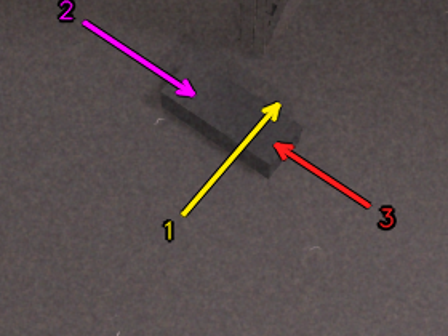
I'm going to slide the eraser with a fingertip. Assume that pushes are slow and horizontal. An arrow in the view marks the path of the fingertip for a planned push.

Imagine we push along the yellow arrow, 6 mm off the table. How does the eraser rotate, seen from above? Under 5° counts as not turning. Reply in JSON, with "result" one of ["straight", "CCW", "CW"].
{"result": "CCW"}
